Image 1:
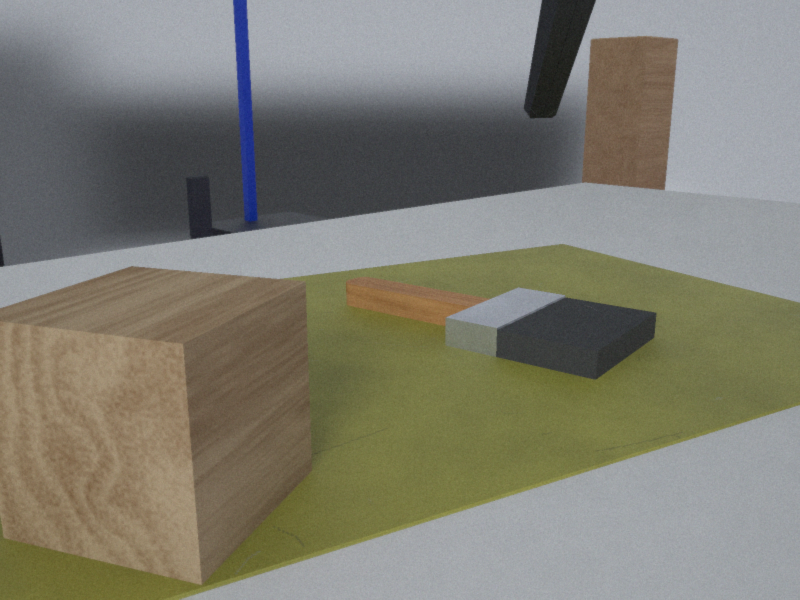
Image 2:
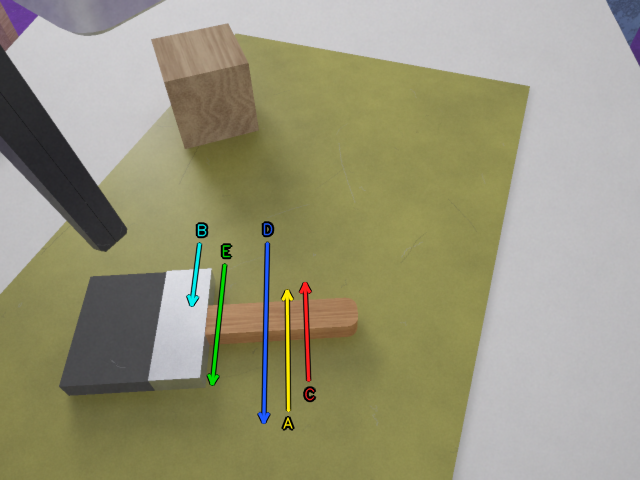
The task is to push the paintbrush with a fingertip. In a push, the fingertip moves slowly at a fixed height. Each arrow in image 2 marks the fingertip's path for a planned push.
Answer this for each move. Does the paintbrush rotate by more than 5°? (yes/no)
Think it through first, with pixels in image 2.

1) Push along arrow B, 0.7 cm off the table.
Center of mass: (187, 326)
Path: (199, 244) to (191, 304)
Looking along the push, its line passes 0.1 cm left of the center of mass.
That leaves almost no lever to turn it.
Answer: no
